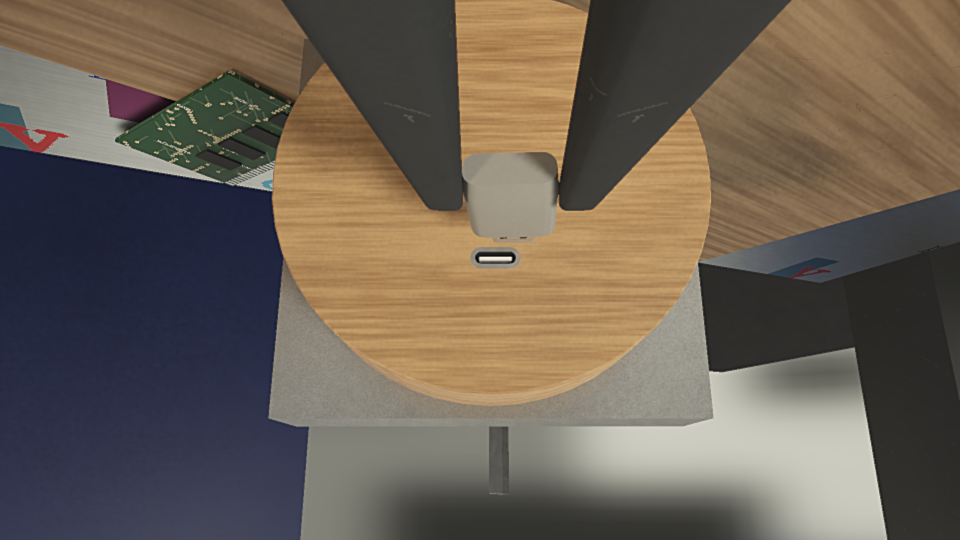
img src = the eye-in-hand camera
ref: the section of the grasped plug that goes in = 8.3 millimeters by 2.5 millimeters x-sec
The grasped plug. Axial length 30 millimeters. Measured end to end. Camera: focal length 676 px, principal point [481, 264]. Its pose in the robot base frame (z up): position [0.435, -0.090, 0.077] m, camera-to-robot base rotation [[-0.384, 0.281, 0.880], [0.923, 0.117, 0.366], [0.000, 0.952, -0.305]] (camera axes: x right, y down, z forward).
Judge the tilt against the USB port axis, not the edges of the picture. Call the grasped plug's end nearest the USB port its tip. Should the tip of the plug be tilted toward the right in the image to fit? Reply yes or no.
no
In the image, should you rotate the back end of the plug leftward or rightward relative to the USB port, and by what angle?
Rightward, 4°
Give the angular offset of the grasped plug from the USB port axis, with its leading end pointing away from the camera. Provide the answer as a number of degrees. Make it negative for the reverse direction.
0
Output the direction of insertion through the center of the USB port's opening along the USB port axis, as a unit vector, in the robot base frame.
[0.92, 0.38, 0.00]
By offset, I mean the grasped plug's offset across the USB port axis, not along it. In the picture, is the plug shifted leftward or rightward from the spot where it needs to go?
It's shifted rightward.
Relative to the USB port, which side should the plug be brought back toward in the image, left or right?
Left
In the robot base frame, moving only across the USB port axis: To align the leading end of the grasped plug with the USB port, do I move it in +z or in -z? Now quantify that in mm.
0.5 mm -z
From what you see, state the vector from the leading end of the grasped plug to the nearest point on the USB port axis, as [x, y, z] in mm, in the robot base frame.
[1.2, -2.9, -0.5]
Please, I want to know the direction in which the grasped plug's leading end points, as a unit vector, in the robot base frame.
[0.90, 0.44, 0.00]
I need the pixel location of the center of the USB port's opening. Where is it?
[495, 257]
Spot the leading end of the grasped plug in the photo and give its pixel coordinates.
[513, 237]
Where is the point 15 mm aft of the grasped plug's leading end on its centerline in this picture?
[511, 206]
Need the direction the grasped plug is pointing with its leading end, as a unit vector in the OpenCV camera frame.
[0.07, 0.30, 0.95]
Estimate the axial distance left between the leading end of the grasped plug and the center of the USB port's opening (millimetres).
13.7
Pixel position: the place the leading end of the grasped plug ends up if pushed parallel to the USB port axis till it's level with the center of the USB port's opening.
[510, 259]
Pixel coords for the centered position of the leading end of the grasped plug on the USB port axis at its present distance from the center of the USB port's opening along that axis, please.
[496, 234]
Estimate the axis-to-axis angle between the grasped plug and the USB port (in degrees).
4
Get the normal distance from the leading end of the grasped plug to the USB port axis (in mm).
3.2
